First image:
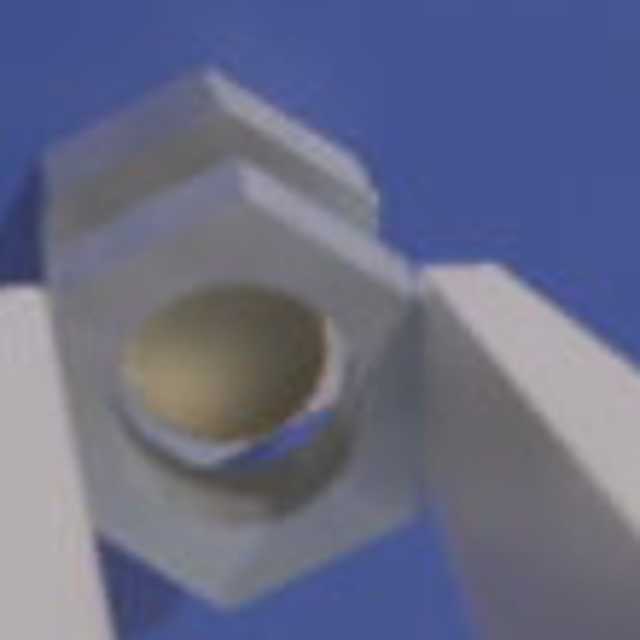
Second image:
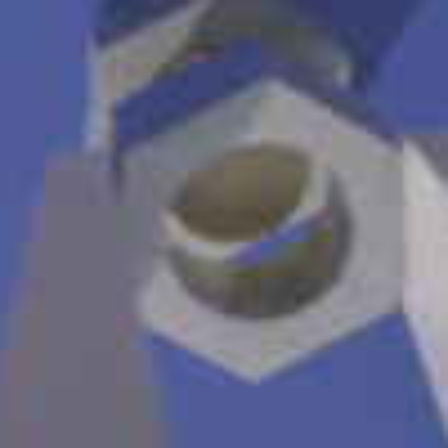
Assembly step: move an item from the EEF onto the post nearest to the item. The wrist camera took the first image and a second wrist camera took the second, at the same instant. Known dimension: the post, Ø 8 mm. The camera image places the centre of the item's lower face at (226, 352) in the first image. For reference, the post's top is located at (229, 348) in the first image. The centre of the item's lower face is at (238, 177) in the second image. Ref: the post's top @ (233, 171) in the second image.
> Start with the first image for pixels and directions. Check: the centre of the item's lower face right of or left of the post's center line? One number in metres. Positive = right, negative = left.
0.000

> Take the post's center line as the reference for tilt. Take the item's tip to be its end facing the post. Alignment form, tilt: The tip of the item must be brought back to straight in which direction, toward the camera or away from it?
The tip must be brought back 4° toward the camera.

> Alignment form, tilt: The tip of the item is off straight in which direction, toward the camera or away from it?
The tip is off straight by 4° away from the camera.

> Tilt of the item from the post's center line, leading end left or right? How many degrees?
Right, 2°

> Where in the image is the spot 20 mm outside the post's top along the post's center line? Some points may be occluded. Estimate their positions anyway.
(297, 558)

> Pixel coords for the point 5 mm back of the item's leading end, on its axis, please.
(233, 391)

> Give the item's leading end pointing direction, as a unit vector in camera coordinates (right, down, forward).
[0.04, -0.17, 0.98]

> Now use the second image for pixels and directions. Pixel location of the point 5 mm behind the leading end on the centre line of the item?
(254, 217)

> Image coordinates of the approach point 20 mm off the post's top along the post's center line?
(281, 331)

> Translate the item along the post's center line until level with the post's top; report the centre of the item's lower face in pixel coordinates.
(237, 173)

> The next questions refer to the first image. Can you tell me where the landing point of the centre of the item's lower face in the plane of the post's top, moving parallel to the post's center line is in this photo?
(224, 346)

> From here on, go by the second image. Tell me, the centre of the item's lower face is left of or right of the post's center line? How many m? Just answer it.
0.000 m

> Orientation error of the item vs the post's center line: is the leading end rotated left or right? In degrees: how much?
Left, 2°

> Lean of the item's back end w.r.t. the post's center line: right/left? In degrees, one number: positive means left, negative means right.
-2
